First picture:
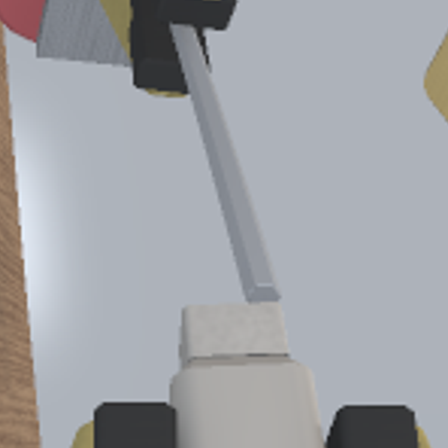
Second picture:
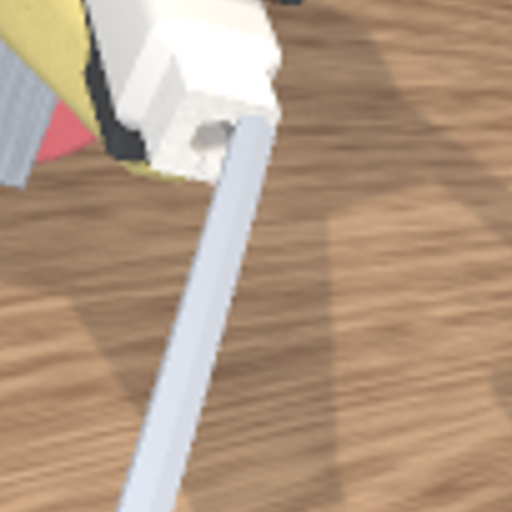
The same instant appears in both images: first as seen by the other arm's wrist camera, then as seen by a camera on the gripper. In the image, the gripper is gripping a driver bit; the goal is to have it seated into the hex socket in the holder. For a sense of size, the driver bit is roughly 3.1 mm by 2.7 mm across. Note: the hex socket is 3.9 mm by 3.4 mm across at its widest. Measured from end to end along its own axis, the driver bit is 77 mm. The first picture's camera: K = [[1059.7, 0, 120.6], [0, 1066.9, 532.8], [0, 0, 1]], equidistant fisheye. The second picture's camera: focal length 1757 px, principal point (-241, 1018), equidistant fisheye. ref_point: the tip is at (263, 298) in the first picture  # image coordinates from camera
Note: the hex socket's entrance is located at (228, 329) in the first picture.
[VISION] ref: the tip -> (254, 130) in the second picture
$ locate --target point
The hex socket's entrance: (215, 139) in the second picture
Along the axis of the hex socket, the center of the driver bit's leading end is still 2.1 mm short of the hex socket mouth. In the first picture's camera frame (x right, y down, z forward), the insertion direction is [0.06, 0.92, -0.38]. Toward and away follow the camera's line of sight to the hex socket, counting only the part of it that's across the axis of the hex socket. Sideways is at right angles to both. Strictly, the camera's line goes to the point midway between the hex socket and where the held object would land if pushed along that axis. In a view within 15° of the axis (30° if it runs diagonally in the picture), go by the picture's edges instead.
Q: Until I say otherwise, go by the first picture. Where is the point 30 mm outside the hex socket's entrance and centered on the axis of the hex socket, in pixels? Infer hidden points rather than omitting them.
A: (191, 73)
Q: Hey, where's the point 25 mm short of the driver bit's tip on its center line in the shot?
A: (223, 160)
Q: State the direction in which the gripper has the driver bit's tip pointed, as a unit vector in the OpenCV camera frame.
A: [0.05, 0.72, -0.69]
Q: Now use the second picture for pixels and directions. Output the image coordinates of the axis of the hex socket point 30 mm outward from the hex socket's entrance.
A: (304, 454)
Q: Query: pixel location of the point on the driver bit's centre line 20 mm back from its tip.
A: (208, 292)
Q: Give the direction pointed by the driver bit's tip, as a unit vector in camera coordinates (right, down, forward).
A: [0.33, -0.84, 0.43]
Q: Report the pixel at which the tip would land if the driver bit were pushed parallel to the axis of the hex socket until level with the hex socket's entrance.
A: (248, 112)
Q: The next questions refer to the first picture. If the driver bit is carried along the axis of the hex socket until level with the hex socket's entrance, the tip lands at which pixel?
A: (267, 319)
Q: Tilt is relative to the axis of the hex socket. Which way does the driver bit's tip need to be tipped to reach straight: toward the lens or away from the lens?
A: Away from the lens, by 21°.
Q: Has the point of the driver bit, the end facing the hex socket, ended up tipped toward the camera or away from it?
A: Toward the camera
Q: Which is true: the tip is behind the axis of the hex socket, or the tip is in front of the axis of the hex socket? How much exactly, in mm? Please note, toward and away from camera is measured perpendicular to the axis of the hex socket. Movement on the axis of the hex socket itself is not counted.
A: in front, 0.7 mm
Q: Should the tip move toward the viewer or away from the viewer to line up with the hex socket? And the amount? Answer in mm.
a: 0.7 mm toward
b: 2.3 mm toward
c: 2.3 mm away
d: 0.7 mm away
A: d
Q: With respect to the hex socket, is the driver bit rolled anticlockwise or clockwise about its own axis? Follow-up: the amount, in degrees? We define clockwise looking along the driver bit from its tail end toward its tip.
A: Hard to tell from this view: probably between 12° clockwise and 18° anticlockwise. I'd look again from closer, or from another side.
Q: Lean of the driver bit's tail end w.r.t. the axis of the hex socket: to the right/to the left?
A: left
